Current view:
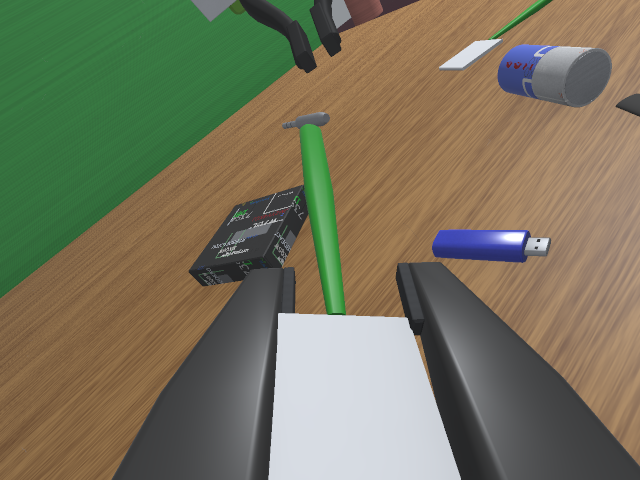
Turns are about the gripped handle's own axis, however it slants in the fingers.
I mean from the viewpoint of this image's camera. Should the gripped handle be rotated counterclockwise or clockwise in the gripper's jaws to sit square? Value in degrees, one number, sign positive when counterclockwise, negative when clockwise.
10
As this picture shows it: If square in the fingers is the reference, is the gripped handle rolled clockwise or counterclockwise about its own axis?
clockwise
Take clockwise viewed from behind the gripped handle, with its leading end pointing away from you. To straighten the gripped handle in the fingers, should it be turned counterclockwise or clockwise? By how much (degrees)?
10 degrees counterclockwise
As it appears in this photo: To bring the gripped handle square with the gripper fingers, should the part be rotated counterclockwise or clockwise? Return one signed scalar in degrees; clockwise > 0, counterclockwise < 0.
-10
